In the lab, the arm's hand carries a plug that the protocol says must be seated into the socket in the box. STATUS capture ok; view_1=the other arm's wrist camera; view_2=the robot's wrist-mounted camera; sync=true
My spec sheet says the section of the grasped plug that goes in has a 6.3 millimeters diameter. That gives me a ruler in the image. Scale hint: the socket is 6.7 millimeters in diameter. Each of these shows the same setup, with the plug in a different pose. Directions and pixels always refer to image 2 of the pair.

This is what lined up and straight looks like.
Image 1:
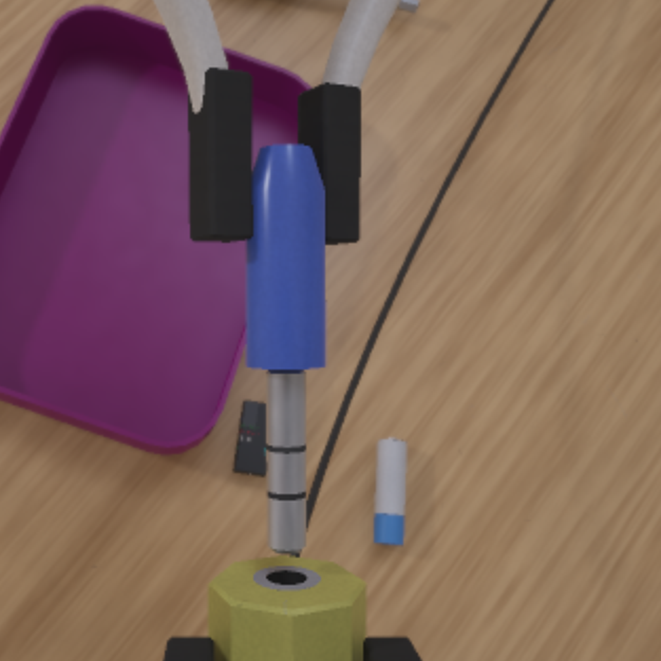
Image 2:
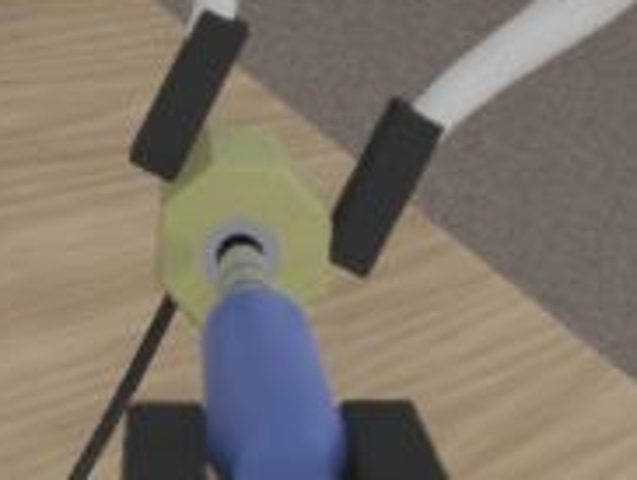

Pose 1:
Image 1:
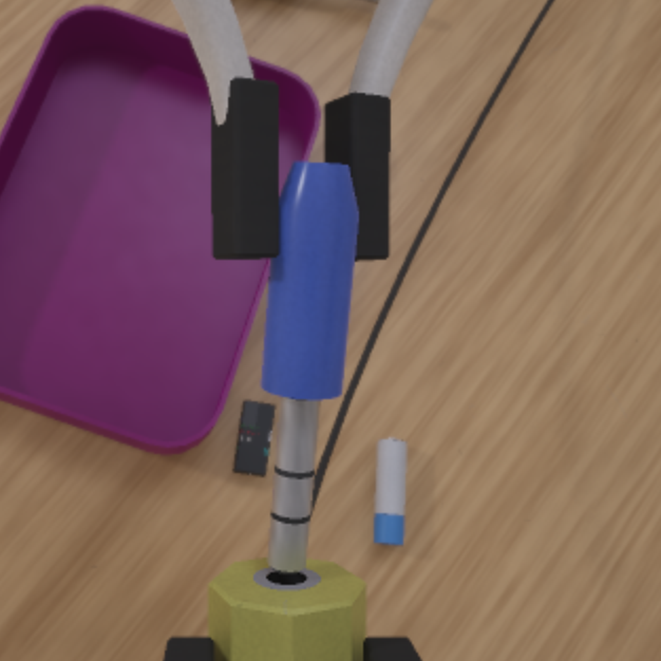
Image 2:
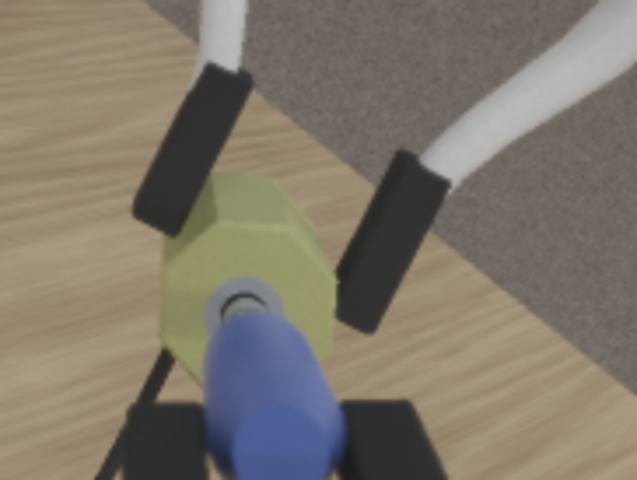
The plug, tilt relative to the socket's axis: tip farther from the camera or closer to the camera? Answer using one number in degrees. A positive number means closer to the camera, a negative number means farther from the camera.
-8

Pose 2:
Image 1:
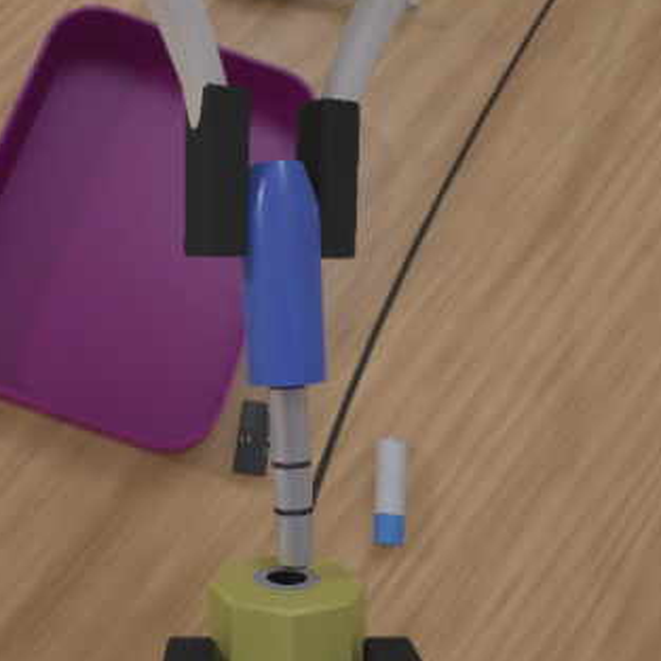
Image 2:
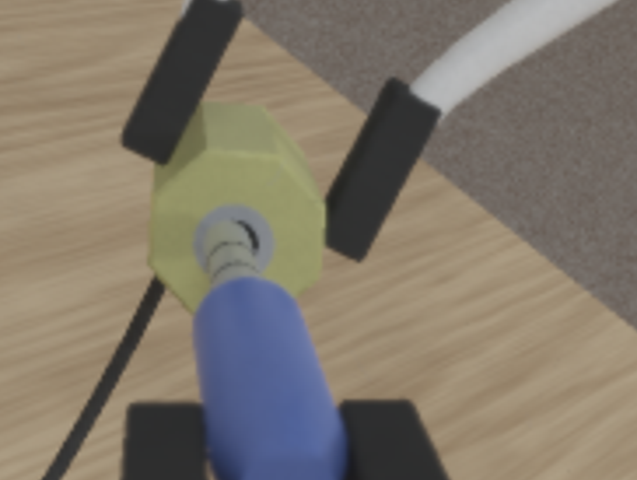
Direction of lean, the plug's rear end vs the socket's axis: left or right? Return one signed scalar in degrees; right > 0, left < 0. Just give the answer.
2
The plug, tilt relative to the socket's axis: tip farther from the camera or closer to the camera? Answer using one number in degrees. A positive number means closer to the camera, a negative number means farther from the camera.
1

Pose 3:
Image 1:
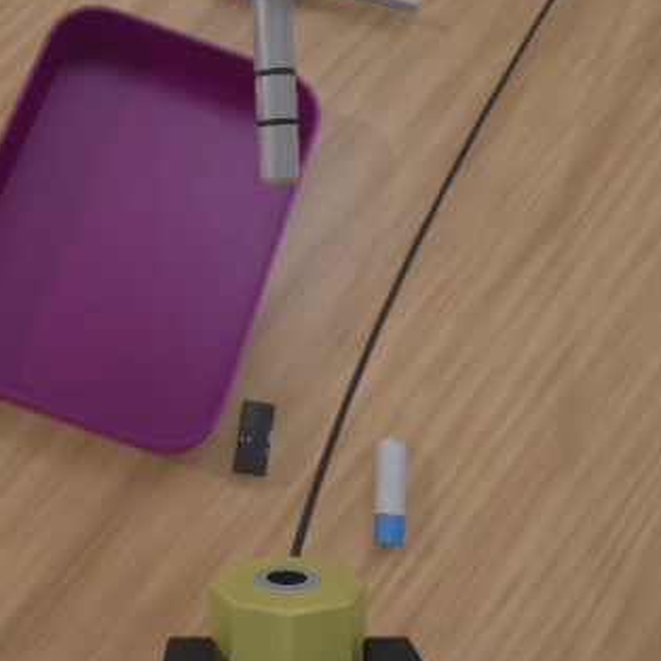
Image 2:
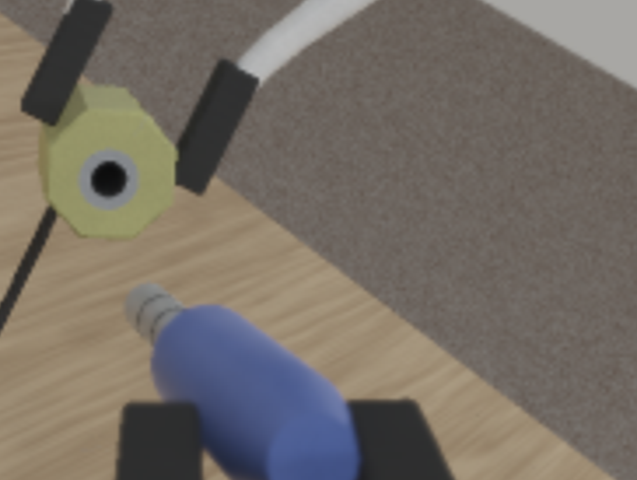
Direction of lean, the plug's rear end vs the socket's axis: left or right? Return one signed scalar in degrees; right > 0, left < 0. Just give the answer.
6
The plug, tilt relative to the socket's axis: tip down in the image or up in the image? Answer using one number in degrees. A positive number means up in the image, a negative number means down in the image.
-5

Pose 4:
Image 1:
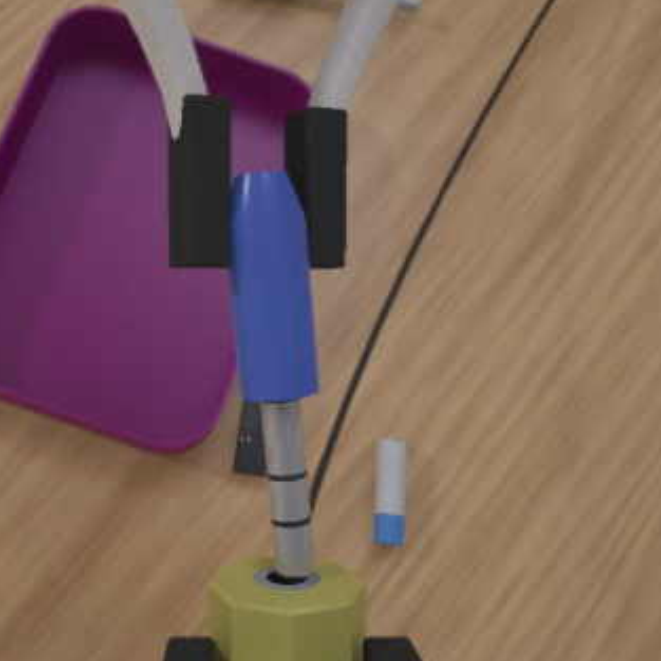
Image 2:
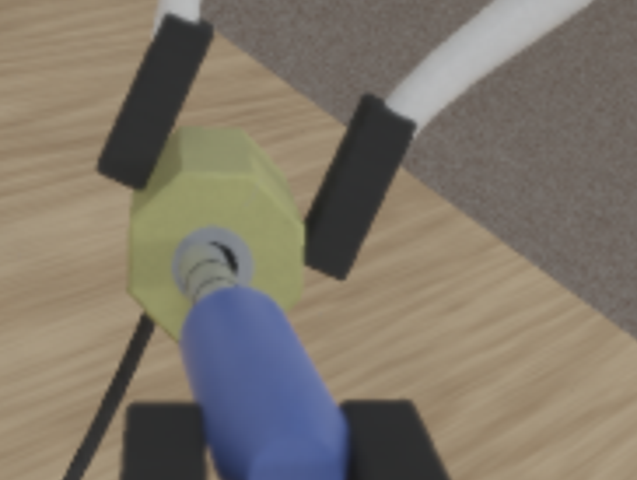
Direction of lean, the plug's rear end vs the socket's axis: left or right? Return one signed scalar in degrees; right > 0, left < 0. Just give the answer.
6
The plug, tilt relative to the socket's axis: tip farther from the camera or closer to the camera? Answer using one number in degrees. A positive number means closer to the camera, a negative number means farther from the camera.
0

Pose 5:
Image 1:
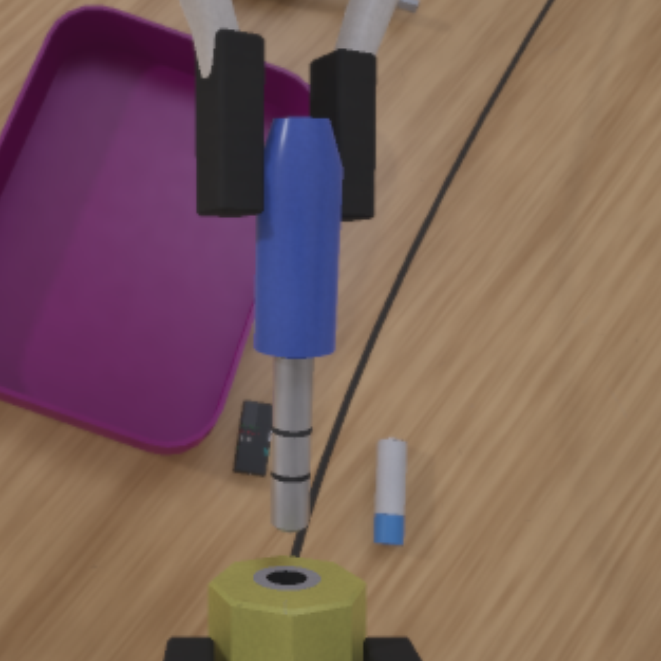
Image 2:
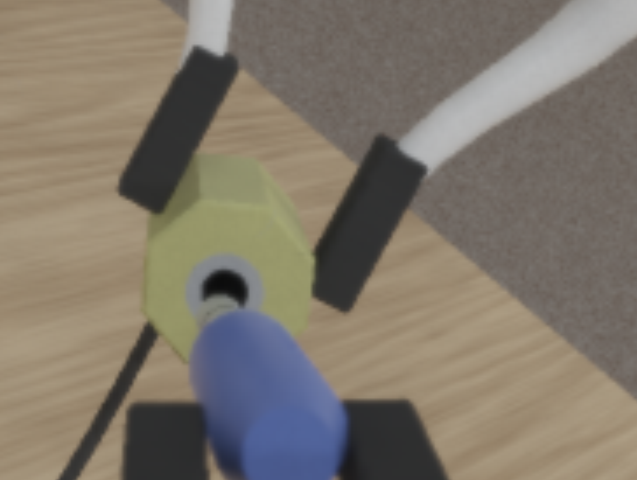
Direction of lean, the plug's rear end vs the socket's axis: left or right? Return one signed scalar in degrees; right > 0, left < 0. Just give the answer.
4
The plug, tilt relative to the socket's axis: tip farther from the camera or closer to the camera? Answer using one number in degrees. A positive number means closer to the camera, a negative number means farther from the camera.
-8
